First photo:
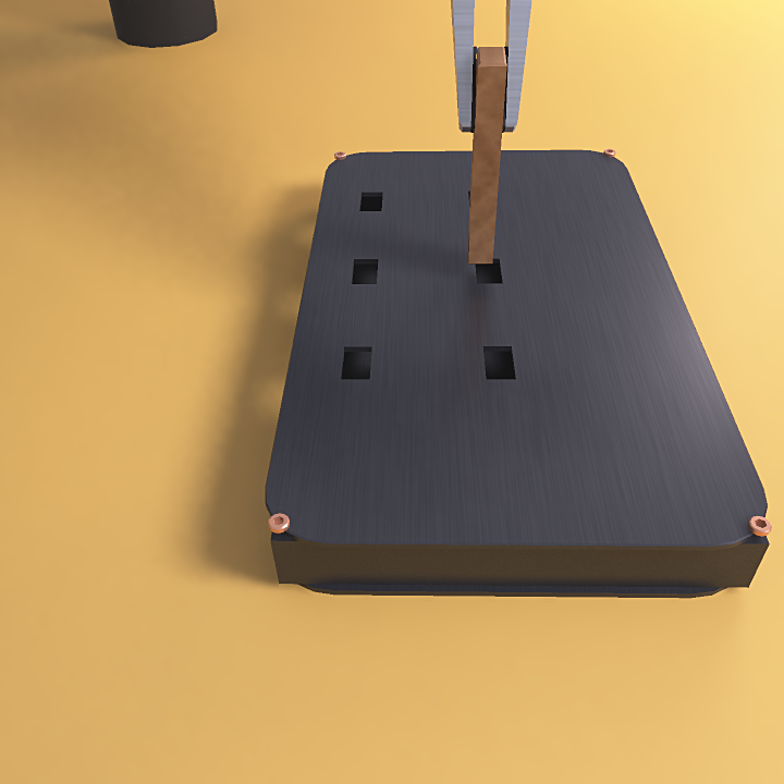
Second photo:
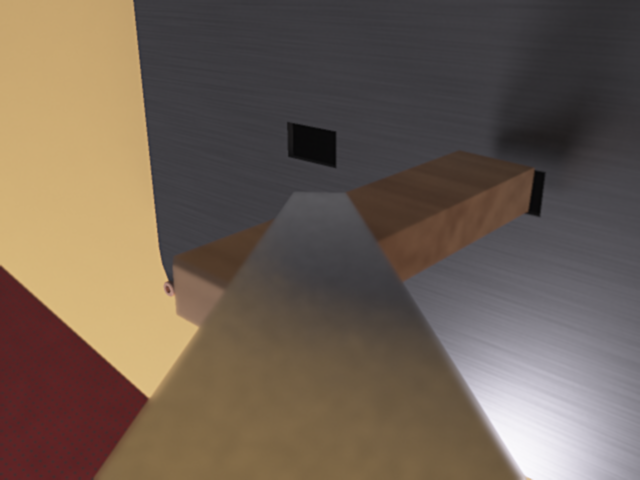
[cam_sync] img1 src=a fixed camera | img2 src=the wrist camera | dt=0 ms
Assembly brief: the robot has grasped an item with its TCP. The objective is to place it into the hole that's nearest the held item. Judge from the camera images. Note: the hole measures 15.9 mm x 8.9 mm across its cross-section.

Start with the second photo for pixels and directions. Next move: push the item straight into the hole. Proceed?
No. Turn the item 2.1° anticlockwise, as seen from its tail end. Shift the item 2 mm toward the bottom of the picture and 3 mm further from the camera. Then slide it straight in.
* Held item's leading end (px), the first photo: (479, 253)
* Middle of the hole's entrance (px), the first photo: (488, 270)
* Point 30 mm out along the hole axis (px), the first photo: (493, 193)
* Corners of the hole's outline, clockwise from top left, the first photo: (474, 258), (499, 258), (502, 283), (477, 283)
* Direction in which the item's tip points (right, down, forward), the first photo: [0.02, 0.74, 0.67]
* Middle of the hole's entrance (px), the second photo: (504, 186)
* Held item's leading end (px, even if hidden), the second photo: (494, 179)
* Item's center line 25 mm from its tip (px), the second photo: (418, 214)
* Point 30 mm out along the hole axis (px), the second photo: (416, 228)
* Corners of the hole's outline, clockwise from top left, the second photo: (469, 157), (545, 172), (540, 217), (466, 199)
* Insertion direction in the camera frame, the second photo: [0.67, -0.29, 0.69]
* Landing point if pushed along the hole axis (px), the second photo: (511, 171)
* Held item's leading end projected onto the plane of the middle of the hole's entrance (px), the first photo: (479, 269)
